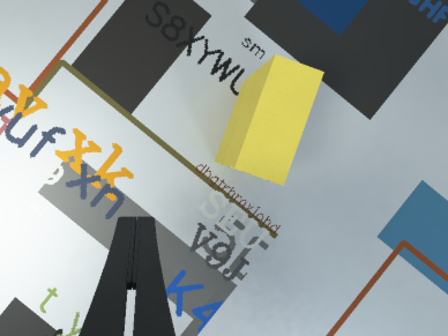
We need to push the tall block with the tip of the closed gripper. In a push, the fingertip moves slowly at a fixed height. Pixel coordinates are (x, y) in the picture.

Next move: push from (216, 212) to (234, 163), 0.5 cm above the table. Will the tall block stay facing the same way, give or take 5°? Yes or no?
Yes

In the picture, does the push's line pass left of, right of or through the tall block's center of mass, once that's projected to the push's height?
Through it

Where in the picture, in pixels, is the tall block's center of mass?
(259, 124)

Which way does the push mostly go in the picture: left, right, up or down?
up
